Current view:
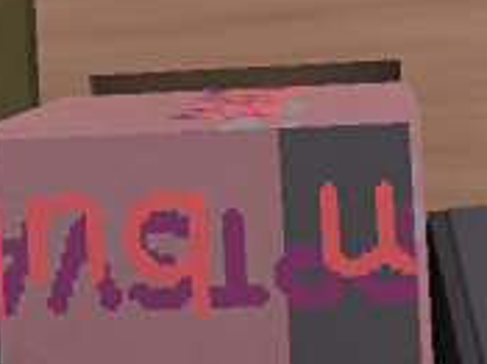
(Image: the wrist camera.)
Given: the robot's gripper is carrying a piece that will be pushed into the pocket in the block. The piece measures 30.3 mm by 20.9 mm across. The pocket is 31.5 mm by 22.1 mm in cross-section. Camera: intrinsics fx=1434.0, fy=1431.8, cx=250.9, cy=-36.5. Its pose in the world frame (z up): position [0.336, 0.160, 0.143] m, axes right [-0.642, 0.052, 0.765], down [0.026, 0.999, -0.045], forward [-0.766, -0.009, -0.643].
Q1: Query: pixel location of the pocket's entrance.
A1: (250, 176)
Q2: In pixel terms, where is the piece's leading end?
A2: (241, 207)
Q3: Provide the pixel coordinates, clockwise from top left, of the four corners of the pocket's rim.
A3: (89, 75), (399, 59), (411, 277), (100, 294)
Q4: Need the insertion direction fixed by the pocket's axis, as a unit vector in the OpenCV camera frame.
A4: [-0.01, 0.01, 1.00]
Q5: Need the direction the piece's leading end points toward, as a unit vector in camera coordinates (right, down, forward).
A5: [0.08, 0.01, 1.00]
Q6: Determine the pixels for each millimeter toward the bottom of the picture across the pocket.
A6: 9.9
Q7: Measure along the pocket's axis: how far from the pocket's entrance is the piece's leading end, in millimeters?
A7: Can't tell exactly when looking along the axis: about 8 to 23 mm. A side view would help.
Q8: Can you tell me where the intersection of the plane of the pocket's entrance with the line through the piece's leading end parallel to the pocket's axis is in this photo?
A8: (240, 177)
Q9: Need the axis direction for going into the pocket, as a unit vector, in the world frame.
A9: [-0.76, 0.00, -0.65]
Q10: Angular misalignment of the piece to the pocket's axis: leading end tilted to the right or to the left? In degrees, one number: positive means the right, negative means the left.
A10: 5.7
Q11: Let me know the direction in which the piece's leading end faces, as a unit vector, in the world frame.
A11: [-0.82, 0.01, -0.58]
